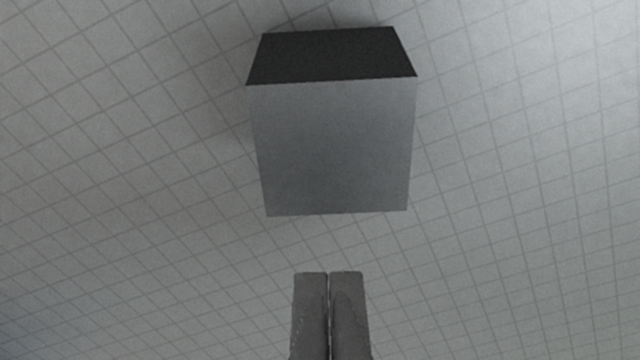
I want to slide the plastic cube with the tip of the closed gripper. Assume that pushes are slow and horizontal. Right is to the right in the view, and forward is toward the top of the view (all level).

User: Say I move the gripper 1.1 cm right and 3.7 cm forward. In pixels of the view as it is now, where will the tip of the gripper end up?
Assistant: [376, 183]

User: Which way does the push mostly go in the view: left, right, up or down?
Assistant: up

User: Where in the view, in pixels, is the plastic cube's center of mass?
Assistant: [331, 118]

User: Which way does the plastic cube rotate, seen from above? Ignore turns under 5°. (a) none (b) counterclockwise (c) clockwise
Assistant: b

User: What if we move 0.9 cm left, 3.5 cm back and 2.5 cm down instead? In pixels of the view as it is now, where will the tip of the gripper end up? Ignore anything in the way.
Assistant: [301, 298]

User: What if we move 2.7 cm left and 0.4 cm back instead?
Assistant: [235, 298]
